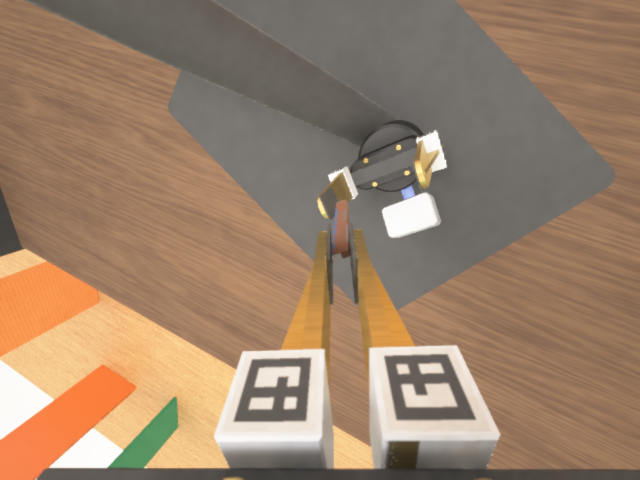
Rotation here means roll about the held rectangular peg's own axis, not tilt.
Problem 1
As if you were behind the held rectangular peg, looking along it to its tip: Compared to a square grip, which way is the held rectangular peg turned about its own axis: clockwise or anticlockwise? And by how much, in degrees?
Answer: Anticlockwise, 19°
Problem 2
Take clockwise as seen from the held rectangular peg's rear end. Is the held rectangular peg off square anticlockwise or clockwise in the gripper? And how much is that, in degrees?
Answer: Anticlockwise, 19°
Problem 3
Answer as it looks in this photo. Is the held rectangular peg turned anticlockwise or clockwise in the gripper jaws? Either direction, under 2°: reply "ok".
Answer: Anticlockwise
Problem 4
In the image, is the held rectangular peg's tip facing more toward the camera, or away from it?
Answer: Away
